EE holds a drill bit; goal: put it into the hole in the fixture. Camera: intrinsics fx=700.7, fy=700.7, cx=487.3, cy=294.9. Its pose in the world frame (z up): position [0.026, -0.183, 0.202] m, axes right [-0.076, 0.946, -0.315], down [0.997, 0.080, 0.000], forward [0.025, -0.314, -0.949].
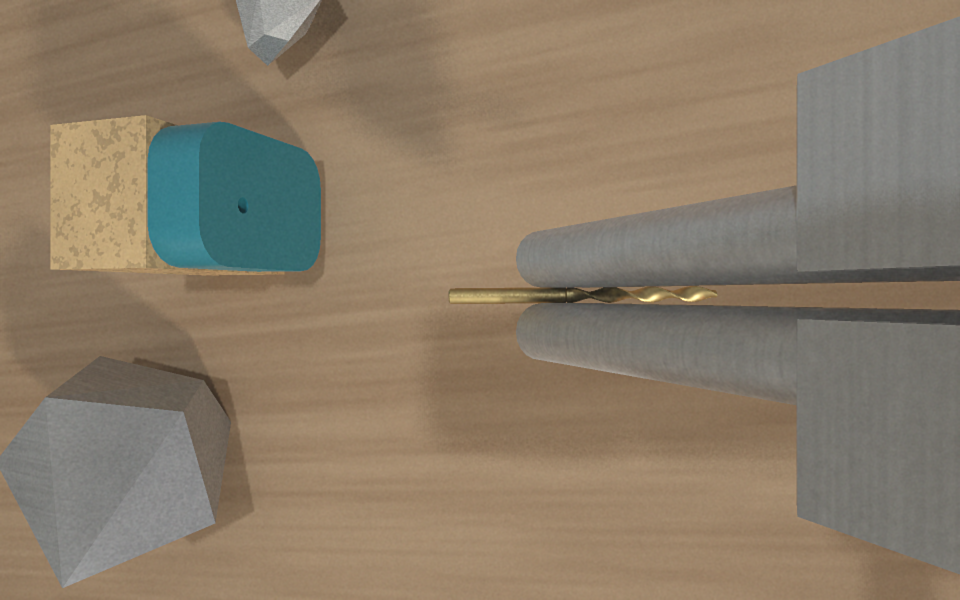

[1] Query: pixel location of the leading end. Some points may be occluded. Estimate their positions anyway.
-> x=449, y=296
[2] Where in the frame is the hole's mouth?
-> x=243, y=205
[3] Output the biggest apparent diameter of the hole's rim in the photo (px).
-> 17
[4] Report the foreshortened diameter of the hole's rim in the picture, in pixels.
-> 10
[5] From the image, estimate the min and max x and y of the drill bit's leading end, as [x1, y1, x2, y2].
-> [448, 288, 450, 304]
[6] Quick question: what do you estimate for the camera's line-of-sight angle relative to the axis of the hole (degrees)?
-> 53
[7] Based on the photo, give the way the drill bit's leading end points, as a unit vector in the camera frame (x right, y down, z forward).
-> [-1.00, 0.01, 0.09]
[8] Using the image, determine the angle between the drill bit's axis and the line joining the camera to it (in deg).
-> 82
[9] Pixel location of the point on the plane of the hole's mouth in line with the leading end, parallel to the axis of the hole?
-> x=189, y=296
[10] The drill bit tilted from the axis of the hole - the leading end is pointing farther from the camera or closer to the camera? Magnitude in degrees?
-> 13 deg closer
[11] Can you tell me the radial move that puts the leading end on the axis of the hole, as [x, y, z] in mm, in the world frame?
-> [-24.5, -2.0, -20.3]
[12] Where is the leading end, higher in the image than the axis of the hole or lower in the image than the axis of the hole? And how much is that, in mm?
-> 22.9 mm lower
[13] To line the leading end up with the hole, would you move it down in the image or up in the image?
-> Up
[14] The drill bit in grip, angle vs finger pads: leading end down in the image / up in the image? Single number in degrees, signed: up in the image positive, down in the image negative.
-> -1
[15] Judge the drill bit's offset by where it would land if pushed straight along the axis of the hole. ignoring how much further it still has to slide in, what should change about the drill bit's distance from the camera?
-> make it farther
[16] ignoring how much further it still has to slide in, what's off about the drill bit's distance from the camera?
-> it's too close
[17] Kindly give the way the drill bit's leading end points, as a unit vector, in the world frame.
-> [0.09, -0.97, 0.23]
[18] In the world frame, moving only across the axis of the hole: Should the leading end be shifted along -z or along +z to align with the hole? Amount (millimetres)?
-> 20.3 mm -z
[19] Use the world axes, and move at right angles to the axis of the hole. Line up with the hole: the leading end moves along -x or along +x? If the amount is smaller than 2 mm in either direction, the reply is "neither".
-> -x
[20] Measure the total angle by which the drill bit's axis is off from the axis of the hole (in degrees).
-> 13
